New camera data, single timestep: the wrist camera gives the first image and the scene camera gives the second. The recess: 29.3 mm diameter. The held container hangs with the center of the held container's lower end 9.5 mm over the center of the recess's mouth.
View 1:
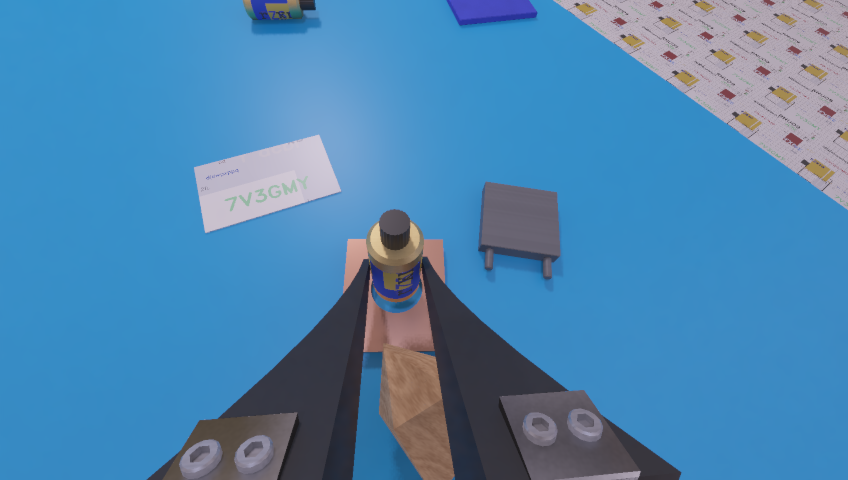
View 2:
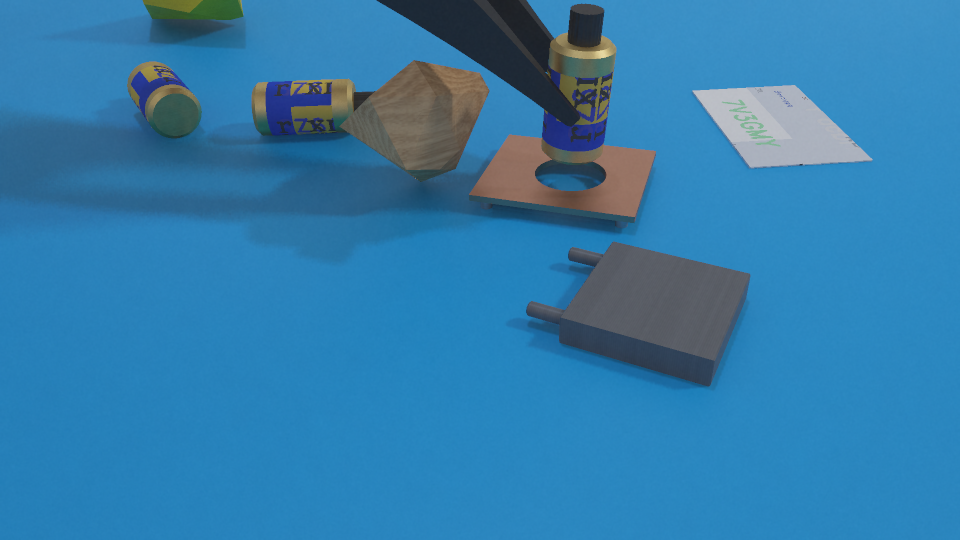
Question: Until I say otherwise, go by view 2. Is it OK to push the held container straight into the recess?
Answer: No. Tilt the held container's top 3.6 degrees to the left, pivoting on its lower end. Then slide it straight in.
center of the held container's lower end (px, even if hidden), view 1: (396, 281)
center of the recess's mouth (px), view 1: (396, 287)
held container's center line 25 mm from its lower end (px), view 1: (395, 260)
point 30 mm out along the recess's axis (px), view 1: (396, 267)
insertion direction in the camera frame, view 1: [-0.06, 0.45, 0.89]
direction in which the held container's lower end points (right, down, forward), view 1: [-0.06, 0.51, 0.86]
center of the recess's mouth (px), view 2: (570, 173)
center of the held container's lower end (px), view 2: (571, 152)
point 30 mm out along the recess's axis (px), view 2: (573, 105)
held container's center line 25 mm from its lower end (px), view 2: (577, 94)
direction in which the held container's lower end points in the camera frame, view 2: [-0.04, 0.81, 0.58]
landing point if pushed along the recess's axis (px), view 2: (570, 173)
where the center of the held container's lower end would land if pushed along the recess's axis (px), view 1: (396, 287)
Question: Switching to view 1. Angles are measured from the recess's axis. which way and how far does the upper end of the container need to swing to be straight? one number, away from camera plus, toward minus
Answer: -3.7°
